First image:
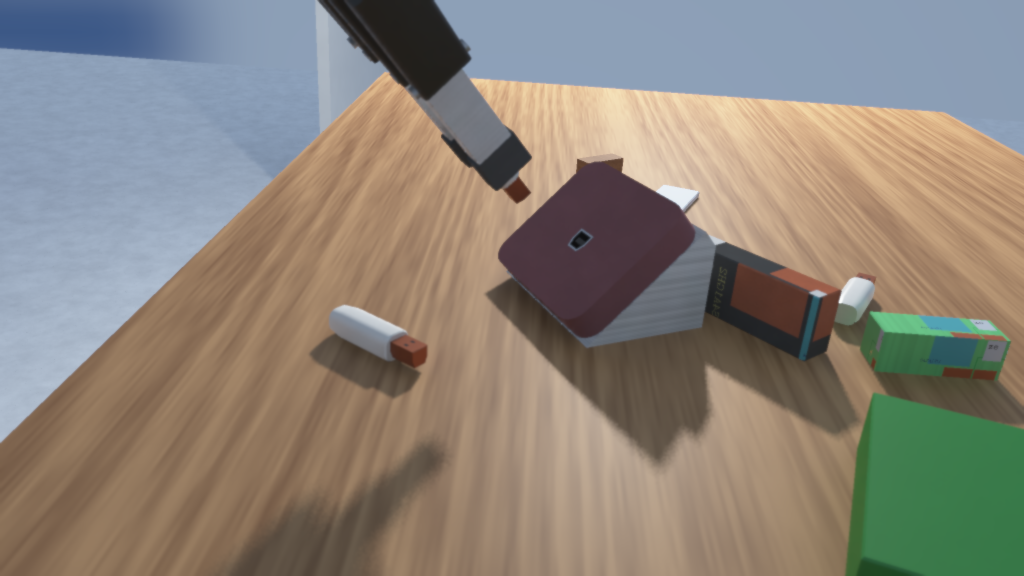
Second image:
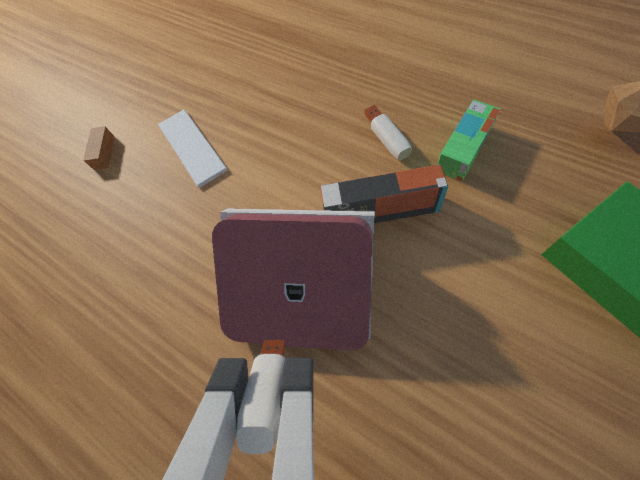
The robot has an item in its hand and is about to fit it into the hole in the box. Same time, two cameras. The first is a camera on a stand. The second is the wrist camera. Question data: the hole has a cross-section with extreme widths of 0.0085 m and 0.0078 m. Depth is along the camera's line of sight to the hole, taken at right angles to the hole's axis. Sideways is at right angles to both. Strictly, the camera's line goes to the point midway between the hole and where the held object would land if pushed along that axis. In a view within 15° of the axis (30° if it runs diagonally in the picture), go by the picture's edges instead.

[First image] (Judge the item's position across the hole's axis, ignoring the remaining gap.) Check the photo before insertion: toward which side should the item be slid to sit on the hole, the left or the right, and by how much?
The right, 7.3 mm
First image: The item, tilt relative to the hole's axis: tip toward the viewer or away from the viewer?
away
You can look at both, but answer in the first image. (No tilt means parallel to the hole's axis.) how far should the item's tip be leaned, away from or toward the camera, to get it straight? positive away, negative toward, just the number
-9°
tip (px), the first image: (520, 195)
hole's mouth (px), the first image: (579, 240)
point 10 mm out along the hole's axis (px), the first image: (567, 225)
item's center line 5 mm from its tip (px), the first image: (514, 187)
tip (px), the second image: (274, 347)
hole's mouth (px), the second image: (294, 292)
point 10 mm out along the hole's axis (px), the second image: (290, 301)
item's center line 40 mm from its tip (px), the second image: (258, 426)
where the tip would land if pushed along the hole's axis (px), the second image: (294, 306)
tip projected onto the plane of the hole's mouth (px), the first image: (567, 252)
